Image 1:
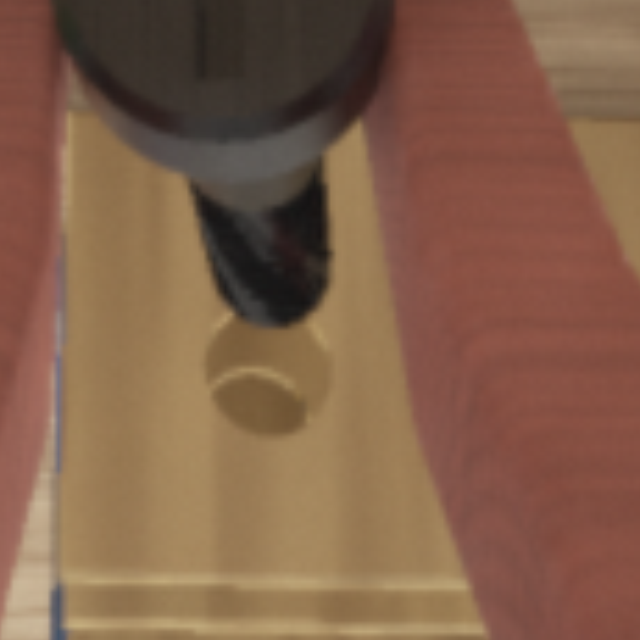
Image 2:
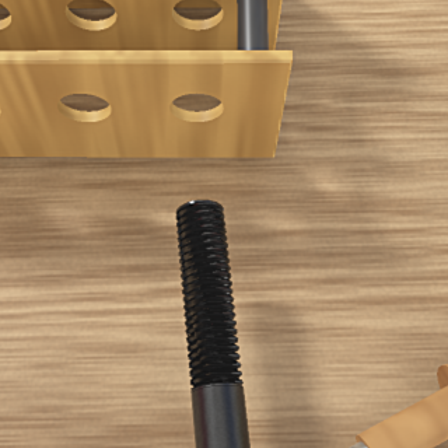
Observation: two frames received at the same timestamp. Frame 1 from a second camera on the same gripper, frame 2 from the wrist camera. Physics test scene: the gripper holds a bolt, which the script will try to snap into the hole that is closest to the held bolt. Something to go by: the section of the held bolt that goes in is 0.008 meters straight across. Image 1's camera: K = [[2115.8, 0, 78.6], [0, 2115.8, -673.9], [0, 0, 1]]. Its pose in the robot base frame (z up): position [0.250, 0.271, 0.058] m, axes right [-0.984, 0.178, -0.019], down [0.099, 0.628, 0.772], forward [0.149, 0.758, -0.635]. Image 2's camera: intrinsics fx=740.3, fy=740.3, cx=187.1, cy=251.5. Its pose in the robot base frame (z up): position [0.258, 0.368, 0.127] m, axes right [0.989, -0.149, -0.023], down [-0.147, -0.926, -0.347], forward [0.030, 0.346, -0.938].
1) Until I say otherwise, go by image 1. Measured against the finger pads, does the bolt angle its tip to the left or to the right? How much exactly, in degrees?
Right, 5°
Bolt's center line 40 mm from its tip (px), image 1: [239, 73]
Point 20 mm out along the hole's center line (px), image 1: [284, 286]
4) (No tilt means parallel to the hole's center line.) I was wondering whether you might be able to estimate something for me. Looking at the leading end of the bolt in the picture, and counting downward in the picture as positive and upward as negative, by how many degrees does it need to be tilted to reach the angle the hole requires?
+3°
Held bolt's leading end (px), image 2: [199, 209]
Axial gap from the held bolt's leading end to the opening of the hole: 18 mm
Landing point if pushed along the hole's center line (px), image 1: [258, 337]
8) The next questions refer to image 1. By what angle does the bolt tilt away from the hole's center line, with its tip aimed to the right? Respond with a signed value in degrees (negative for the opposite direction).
6
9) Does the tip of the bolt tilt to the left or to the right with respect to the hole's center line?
Right
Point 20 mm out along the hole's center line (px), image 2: [195, 218]
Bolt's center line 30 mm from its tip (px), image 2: [217, 394]
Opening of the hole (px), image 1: [267, 367]
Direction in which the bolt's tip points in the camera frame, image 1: [0.11, 0.59, 0.80]
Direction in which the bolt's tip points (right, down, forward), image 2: [-0.08, -0.91, 0.40]
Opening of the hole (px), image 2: [196, 108]
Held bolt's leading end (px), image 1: [272, 265]
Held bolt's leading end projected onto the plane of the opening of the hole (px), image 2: [200, 114]
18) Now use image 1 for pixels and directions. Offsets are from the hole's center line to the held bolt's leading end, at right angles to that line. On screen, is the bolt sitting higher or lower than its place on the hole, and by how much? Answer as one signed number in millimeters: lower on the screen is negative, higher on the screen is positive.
+2 mm
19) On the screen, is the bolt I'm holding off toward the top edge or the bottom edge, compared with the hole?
top
